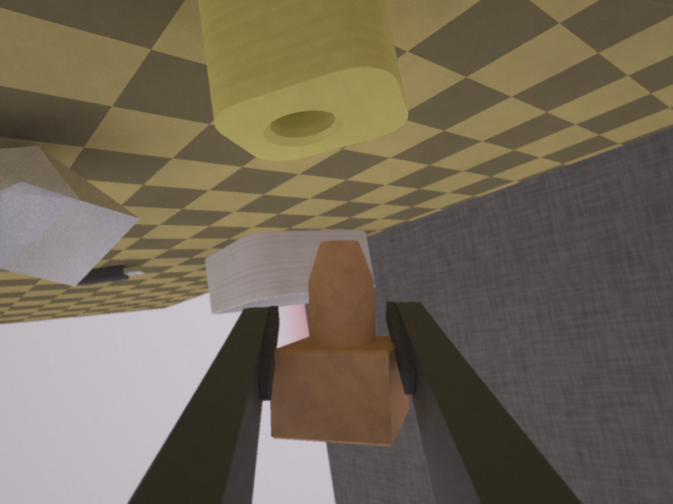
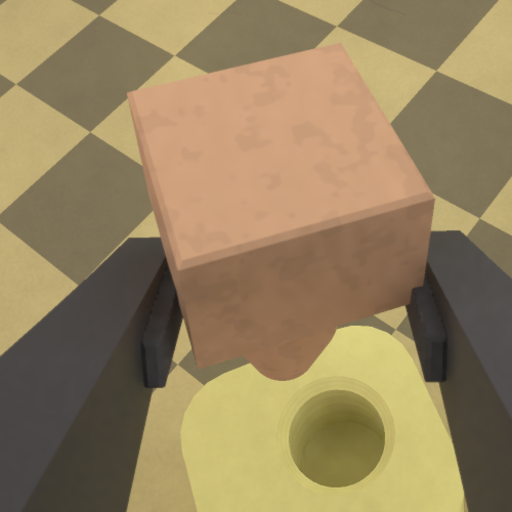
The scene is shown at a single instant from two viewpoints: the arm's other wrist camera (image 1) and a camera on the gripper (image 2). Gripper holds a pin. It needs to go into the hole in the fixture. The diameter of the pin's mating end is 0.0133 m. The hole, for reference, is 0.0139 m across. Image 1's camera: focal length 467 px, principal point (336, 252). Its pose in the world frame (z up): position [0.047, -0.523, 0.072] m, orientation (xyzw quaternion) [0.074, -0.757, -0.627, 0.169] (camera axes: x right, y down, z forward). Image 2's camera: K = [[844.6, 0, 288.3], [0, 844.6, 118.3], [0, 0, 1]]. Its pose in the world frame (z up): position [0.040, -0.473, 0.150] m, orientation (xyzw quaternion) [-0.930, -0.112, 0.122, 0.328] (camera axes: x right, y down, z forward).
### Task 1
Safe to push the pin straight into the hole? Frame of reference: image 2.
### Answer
No. Tilt the pin's rear end 8.7° to the left and 3.5° toward the viewer, pivoting on its tip. Move the pin 3.0 mm to the right and 2.4 mm toward the viewer. Then slide it straight in.
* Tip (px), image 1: (339, 242)
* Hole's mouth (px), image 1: (303, 129)
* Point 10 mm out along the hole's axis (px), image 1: (311, 174)
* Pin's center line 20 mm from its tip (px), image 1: (342, 340)
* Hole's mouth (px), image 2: (335, 433)
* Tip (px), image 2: (283, 351)
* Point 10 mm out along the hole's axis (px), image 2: (326, 406)
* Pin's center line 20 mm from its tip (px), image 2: (276, 250)
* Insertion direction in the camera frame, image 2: [0.15, 0.64, 0.75]
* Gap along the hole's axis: 24.6 mm
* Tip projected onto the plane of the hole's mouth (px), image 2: (310, 425)
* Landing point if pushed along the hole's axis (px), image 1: (320, 130)

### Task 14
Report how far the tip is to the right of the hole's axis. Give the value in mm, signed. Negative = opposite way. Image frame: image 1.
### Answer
3.5

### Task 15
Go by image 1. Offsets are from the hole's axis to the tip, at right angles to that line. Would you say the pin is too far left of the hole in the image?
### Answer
No

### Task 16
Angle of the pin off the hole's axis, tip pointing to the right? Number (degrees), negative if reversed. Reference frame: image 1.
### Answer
7.6

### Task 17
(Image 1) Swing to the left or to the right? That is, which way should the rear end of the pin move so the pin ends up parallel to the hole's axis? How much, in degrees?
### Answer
Right, 7.6°
